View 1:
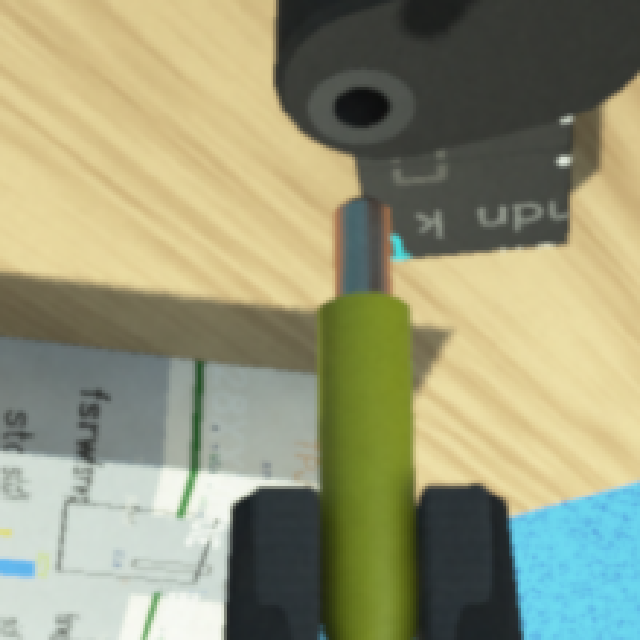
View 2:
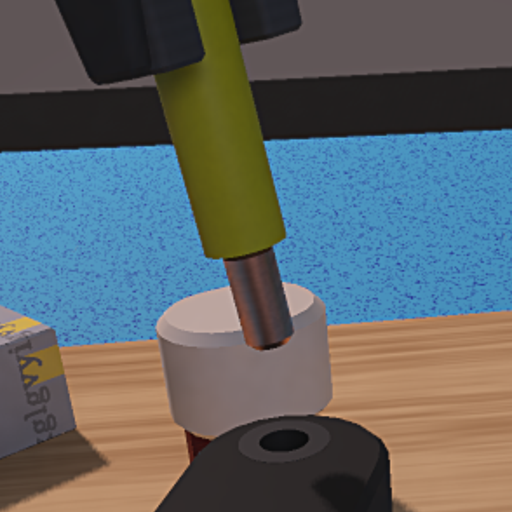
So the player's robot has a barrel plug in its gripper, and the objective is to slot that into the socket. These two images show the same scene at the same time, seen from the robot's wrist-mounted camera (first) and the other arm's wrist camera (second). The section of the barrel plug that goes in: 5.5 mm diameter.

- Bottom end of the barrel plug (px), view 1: x=361, y=206
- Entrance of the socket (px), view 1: x=361, y=107
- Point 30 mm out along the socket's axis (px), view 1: x=361, y=368
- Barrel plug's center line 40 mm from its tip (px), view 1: x=369, y=613
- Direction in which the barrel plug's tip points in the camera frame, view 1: [0.00, -0.98, 0.22]
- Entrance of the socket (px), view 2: x=284, y=440
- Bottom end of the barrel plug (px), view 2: x=271, y=343
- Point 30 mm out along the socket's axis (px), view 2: x=253, y=175
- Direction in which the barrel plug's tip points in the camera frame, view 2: [0.22, 0.87, 0.45]
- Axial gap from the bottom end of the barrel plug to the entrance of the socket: 11.9 mm
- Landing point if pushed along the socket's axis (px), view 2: x=283, y=440
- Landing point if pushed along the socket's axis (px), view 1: x=361, y=108

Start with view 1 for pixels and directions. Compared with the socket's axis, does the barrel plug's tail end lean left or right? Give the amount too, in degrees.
Right, 1 degree

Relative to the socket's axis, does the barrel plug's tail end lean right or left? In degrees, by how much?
Right, 1 degree

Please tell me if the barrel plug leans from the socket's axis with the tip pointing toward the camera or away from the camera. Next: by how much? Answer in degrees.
Toward, 9 degrees

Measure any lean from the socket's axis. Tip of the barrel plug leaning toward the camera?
Yes

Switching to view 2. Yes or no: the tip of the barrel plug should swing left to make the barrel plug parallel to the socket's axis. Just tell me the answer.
Yes

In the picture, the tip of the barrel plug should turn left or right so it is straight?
left
